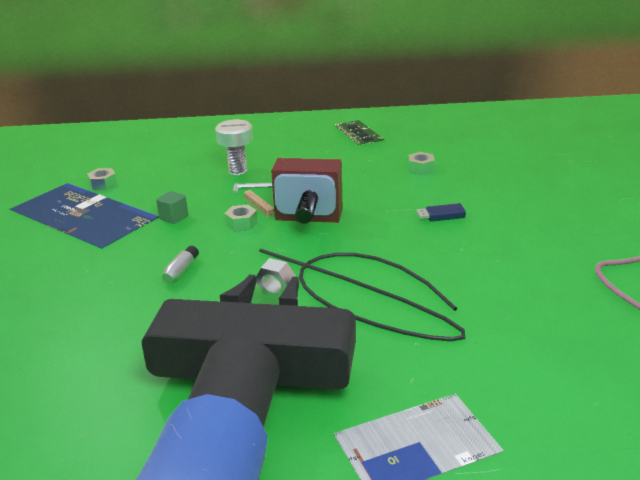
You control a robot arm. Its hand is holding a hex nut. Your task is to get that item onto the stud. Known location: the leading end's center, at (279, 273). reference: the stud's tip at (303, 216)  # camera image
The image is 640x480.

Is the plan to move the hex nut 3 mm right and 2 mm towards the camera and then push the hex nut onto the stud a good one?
Not yet. Tilt the hex nut's tail end 15 degrees right and 9 degrees towards the camera, pivoting on its leading end. Then make that move, and guide it straight on.
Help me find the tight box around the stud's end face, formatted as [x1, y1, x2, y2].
[295, 208, 311, 223]
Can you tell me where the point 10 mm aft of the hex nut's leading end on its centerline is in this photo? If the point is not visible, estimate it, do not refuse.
(273, 281)
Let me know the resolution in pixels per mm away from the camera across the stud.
1.0
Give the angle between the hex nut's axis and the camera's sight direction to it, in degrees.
46
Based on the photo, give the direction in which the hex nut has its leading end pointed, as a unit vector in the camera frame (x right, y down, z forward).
[0.43, -0.52, 0.74]
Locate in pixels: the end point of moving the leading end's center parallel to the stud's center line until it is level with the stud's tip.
(299, 216)
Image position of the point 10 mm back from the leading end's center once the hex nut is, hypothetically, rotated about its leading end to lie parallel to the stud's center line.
(277, 280)
